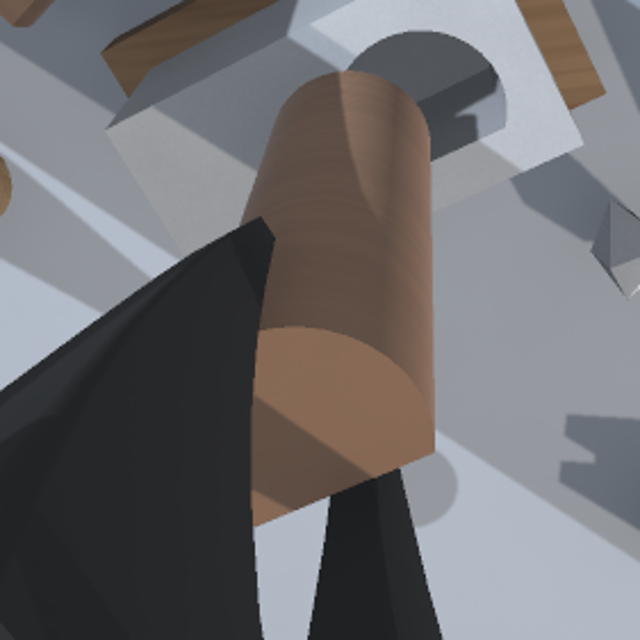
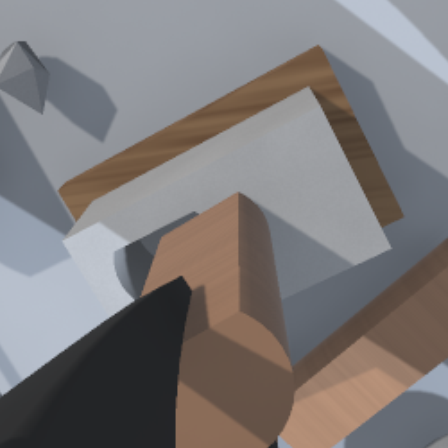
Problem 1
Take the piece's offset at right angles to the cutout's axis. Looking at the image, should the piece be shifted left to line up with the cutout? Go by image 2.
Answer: Yes
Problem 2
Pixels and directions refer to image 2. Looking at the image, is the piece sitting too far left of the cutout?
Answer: No
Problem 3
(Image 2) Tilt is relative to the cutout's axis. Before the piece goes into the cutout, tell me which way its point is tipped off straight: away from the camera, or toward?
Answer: Away
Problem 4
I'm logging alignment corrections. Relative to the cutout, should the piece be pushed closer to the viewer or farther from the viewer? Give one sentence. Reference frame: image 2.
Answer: It should be pushed farther from the viewer.
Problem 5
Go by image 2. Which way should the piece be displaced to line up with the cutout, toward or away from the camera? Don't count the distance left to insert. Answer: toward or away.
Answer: away
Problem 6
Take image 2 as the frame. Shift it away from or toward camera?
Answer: Away
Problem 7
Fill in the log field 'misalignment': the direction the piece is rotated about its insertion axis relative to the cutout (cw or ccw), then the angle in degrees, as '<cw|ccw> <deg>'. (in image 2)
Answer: ccw 3.3
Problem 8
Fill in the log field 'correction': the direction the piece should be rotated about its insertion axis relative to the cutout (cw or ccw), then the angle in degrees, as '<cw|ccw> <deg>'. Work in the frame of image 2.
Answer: cw 3.3
